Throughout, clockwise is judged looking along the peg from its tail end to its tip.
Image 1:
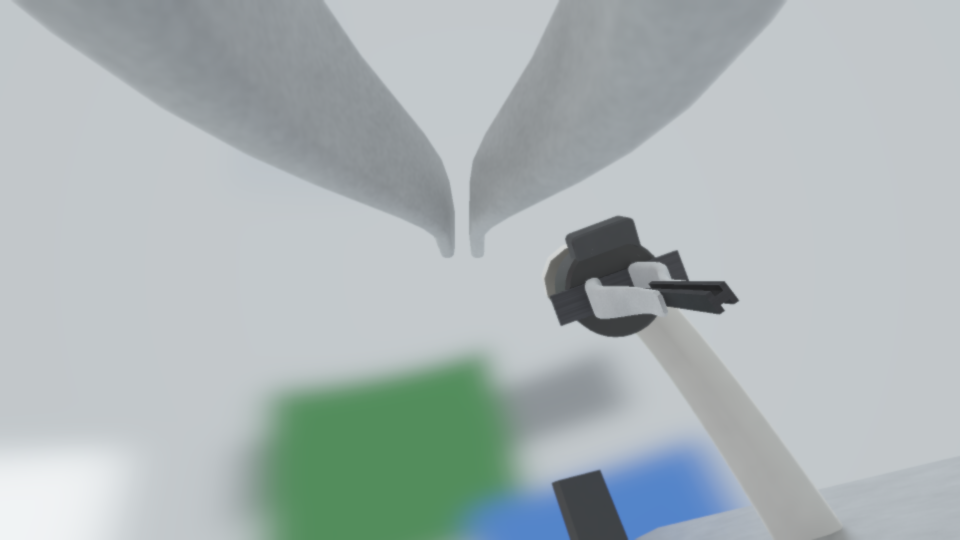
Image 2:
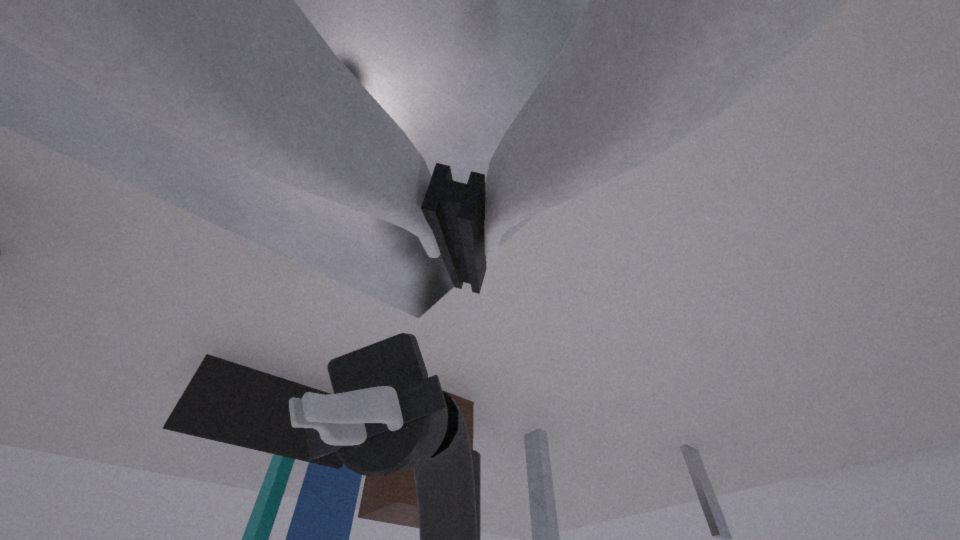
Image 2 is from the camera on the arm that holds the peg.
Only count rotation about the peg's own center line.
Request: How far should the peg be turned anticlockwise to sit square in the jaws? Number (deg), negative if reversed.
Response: 16
